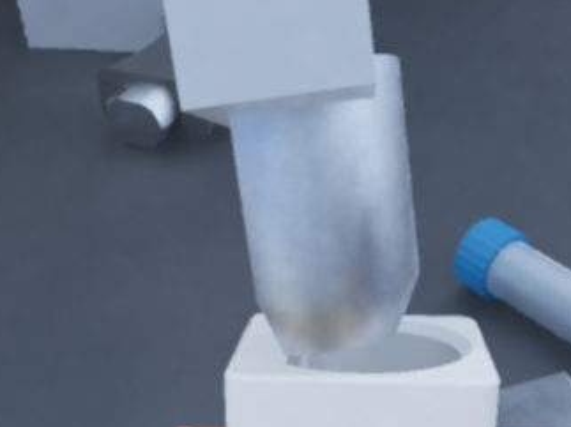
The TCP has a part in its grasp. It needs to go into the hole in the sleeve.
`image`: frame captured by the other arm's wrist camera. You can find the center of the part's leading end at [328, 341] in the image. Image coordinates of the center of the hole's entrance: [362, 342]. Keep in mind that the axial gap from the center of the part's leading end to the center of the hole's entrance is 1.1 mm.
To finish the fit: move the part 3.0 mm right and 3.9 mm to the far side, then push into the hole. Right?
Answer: Not yet. Tilt the part's back end 8 deg right and 6 deg to the near side, pivoting on its tip. Then make that move, and push it straight in.
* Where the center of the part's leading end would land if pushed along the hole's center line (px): [328, 353]
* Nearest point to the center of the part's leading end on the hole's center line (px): [362, 330]
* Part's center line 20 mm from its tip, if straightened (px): [330, 89]
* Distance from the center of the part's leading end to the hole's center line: 5.0 mm
